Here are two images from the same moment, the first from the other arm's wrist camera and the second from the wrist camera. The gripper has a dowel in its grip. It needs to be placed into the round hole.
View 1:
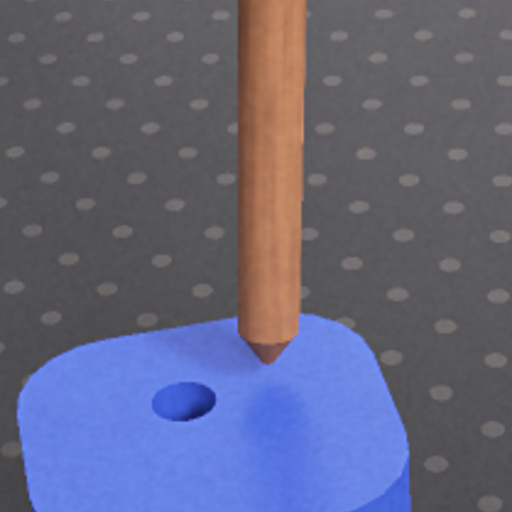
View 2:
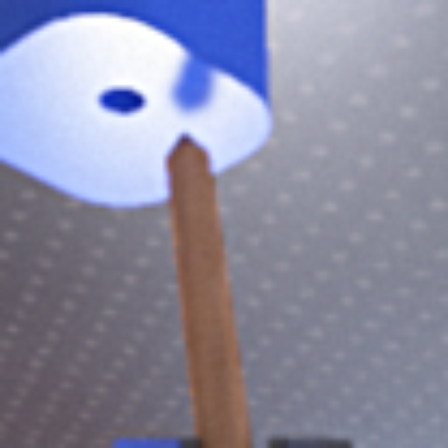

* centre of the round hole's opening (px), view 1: (183, 401)
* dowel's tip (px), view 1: (267, 361)
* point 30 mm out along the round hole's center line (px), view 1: (149, 102)
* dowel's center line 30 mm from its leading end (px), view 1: (271, 41)
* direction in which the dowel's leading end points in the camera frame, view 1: [0.03, 0.82, 0.57]
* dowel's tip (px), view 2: (184, 134)
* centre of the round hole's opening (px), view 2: (122, 100)
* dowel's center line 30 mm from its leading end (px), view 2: (215, 375)
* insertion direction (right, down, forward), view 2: [0.00, -0.75, 0.67]
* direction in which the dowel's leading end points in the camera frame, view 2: [-0.13, -0.74, 0.66]
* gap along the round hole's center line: 1.5 mm
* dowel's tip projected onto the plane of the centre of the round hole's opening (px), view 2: (184, 123)
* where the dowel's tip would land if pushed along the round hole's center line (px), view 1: (268, 374)
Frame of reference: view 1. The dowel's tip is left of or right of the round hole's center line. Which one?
right
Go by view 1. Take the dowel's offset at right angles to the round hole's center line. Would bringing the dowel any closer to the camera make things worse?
No
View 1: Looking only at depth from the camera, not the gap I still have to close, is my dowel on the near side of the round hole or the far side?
It's on the far side.
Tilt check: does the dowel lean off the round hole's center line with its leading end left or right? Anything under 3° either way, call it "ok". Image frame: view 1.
left
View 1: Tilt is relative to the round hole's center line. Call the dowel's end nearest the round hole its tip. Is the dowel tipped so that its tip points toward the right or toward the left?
Its tip points toward the left.
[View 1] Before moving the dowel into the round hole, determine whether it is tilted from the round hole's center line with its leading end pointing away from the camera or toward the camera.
toward
